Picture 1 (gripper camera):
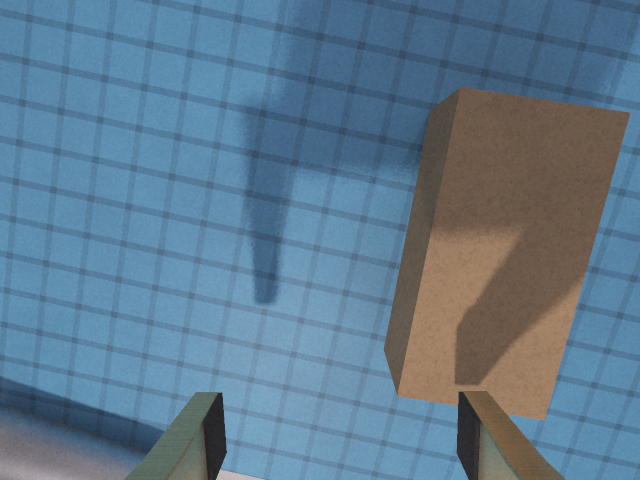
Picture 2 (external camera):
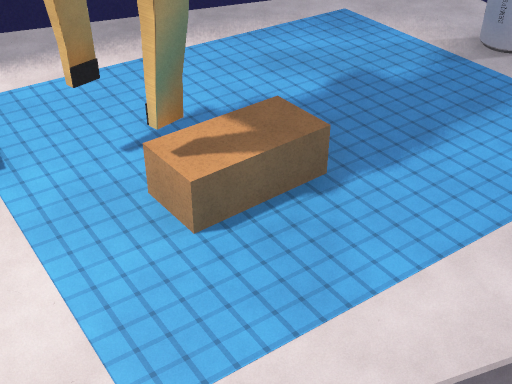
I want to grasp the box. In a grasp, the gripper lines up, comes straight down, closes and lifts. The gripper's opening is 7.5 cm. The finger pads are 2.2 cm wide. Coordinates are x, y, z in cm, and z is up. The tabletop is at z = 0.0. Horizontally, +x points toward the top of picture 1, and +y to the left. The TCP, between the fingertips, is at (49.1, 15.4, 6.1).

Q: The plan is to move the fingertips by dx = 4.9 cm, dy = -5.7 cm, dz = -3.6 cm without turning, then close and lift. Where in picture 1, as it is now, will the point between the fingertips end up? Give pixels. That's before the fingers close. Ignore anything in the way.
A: (484, 253)

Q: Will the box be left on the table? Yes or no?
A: No
